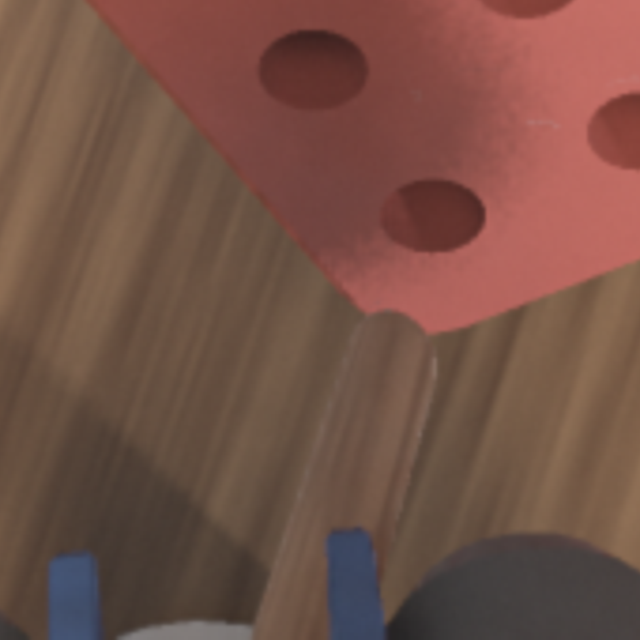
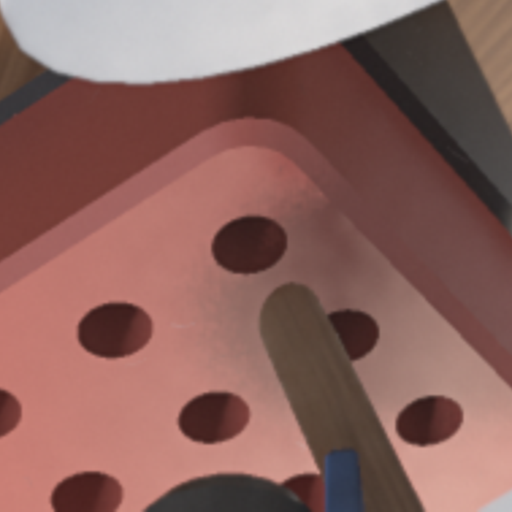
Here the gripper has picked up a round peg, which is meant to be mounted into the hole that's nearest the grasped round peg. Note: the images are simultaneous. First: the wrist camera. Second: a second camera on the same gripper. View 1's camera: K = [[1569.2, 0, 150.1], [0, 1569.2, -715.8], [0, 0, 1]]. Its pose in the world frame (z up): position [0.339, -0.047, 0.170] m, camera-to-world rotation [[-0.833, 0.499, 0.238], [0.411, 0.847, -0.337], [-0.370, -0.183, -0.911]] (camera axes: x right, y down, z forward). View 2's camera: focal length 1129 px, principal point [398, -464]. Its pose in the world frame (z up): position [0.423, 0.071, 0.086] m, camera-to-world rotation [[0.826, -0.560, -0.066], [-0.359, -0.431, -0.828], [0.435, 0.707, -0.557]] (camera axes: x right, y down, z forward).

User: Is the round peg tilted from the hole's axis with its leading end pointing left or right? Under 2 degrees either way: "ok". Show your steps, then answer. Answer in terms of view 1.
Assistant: Leading end at [403, 324]
10 mm back along its center line: [349, 501]
If it were straight, that would be at [425, 523]
The difference has a component of 73.2 px left
At about 20.18 px/mm, that's 73.2 / 20.18 = 3.6 mm
Its back end leans asin(3.6 / 10) = 21° that way, so its leading end points right
Final answer: Right

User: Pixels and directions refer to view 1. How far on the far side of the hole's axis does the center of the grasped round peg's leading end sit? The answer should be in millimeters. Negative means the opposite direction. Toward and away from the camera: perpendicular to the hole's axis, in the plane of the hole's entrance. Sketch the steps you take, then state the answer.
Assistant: View 1: leading end at [403, 324], hole at [433, 216]
View 2: leading end at [278, 294], hole at [249, 245]
Let g be the gap along the axis, d the offset away from view 1's camera, and s the offset to the right in view 1
s ≈ -2.4 mm
In view 1 it looks 5.0 mm out along the axis: 0.8 g + 0.6 d + 0.01 s = 5.0
In view 2 it looks 3.3 mm out along the axis: 0.75 g - 0.64 d + 0.13 s = 3.3
Solving: g = 5.6 mm, d = 0.9 mm
Final answer: 0.9

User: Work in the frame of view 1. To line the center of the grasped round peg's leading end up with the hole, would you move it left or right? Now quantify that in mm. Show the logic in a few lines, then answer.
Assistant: Leading end at [403, 324], hole at [433, 216]
Gap along the axis ≈ 5.6 mm
Pushed straight in, it lands at [392, 230]
Its miss has a component of 41.6 px left
Scale that way ≈ 17.18 px/mm
Offset = 41.6 / 17.18 = 2.4 mm
Final answer: 2.4 mm right

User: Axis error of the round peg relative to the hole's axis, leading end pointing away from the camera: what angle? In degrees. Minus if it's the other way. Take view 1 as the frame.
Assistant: 5
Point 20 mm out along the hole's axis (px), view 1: [487, 614]
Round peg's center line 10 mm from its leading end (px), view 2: [336, 416]
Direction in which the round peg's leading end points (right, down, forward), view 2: [-0.48, -0.28, 0.83]
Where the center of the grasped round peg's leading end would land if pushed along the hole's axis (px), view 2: [277, 230]

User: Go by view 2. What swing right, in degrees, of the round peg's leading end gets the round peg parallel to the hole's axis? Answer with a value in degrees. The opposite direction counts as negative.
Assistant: 22

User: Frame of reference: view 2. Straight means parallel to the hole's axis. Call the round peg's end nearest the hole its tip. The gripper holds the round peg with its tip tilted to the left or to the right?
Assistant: The tip is tilted to the left.
